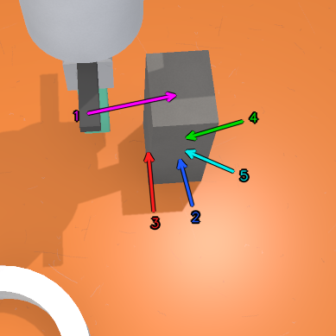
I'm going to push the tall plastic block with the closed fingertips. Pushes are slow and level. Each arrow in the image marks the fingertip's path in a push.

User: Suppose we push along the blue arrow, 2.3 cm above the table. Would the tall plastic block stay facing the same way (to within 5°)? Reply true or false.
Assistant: true
